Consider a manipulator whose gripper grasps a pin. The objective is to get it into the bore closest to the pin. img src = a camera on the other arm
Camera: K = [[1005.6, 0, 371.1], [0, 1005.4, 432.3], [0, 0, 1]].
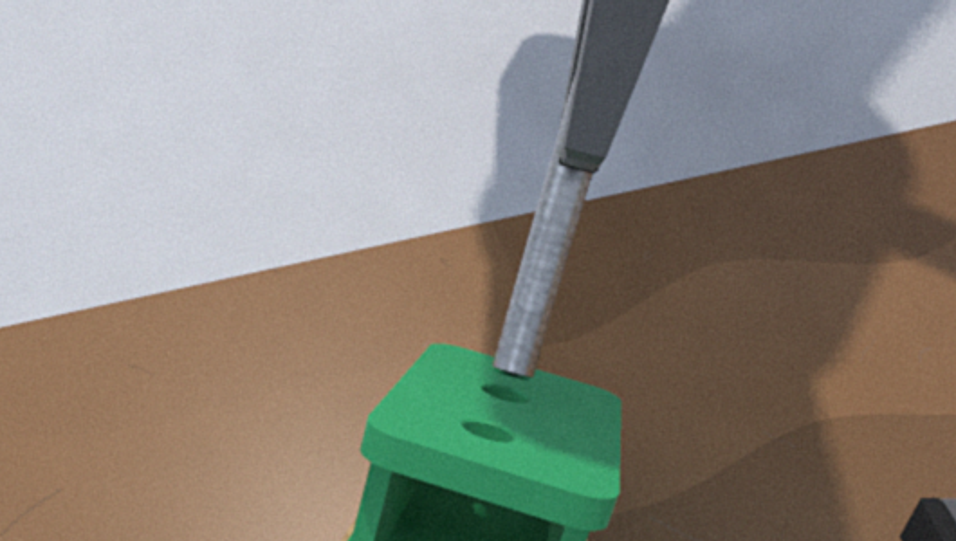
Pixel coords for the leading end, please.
(511, 376)
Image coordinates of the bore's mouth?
(505, 393)
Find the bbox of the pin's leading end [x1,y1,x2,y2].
[495, 372, 526, 381]
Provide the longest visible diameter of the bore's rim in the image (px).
47
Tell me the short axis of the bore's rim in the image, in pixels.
13
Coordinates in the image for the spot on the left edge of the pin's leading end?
(495, 372)
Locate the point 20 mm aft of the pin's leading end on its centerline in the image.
(548, 248)
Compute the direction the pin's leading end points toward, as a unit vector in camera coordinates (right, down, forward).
[-0.26, 0.96, 0.11]
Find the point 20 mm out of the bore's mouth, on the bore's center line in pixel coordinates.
(542, 266)
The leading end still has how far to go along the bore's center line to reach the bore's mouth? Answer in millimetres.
2.6 mm
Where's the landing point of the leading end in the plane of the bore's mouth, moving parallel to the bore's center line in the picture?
(506, 392)
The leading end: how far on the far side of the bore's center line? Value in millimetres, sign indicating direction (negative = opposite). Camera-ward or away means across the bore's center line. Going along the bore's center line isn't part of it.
0.6
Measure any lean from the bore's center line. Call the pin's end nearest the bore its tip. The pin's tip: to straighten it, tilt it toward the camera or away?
Away, by 14°.
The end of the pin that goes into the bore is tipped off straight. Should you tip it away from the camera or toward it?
away
